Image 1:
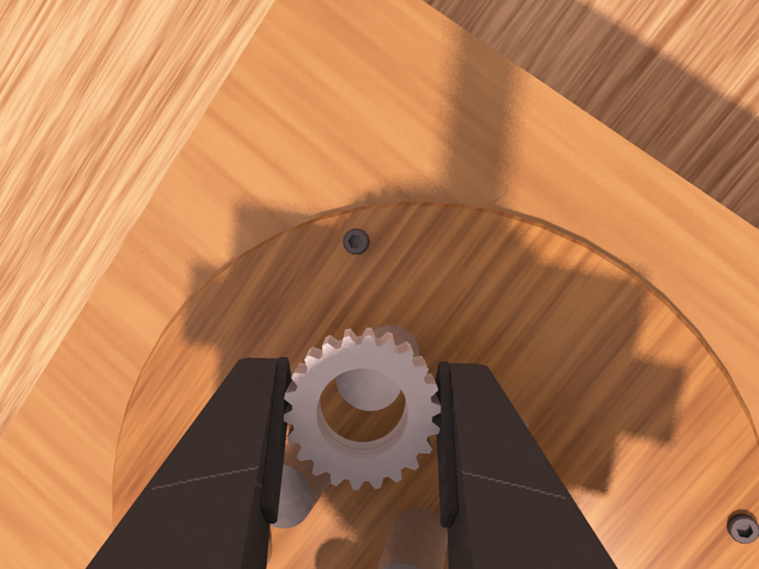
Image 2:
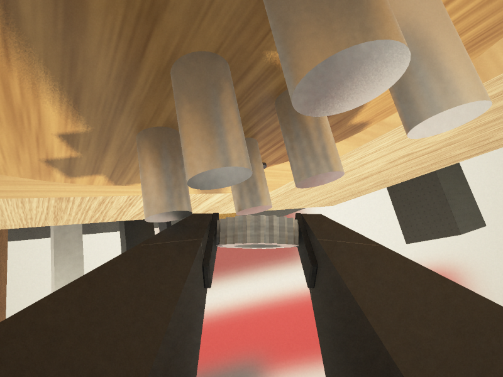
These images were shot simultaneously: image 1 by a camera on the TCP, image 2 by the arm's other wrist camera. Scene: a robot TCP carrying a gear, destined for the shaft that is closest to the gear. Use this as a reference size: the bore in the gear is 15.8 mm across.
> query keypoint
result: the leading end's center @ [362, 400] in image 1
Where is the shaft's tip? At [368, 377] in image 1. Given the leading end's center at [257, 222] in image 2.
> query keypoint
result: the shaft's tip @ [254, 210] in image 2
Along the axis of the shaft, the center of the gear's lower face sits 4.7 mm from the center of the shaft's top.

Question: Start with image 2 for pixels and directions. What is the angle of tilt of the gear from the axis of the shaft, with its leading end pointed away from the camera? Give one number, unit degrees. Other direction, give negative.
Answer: 1

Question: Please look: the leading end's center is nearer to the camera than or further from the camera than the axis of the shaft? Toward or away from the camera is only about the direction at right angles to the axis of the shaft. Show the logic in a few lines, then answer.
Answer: Image 2: leading end at [257, 222], shaft at [254, 210]
Image 1: leading end at [362, 400], shaft at [368, 377]
Let g be the gap along the axis, d the offset away from image 2's camera, and s the offset to the right in image 2
s ≈ 0.3 mm
In image 2 it looks 4.0 mm out along the axis: 0.98 g + 0.18 d = 4.0
In image 1 it looks 3.9 mm out along the axis: 0.3 g - 0.69 d + 0.66 s = 3.9
Solving: g = 4.7 mm, d = -3.3 mm
Final answer: Nearer

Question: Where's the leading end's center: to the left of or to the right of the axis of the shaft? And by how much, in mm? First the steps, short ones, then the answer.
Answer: Leading end at [257, 222], shaft at [254, 210]
Gap along the axis ≈ 4.7 mm
Pushed straight on, it lands at [254, 208]
Its miss has a component of 0.8 px to the right
Scale that way ≈ 2.87 px/mm
Offset = 0.8 / 2.87 = 0.3 mm
Final answer: 0.3 mm right

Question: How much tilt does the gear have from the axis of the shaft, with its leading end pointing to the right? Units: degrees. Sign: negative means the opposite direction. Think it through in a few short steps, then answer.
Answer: Leading end at [257, 222]
10 mm back along its center line: [257, 252]
If it were straight, that would be at [263, 251]
The difference has a component of 6.2 px to the left
At about 3.05 px/mm, that's 6.2 / 3.05 = 2.0 mm
Its rear end leans asin(2.0 / 10) = 12° that way, so its leading end points to the right
Final answer: 12
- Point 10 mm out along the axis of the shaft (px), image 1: [357, 389]
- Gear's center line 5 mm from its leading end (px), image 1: [362, 408]
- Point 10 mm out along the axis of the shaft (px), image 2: [260, 238]
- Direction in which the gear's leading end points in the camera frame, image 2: [0.00, -0.96, 0.27]
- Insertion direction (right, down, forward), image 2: [-0.20, -0.95, 0.25]
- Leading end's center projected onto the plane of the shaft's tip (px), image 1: [367, 394]

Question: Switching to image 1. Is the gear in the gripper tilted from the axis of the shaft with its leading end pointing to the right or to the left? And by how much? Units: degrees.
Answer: 12 deg left

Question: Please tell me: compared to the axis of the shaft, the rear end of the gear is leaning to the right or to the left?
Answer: Right
